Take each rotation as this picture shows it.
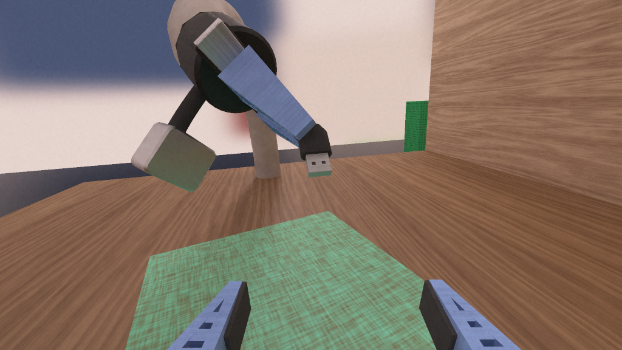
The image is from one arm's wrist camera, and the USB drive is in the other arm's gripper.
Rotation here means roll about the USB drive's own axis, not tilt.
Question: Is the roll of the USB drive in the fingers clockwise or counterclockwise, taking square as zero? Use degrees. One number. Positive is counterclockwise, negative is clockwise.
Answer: -29
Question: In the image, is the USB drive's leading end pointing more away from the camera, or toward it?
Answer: toward
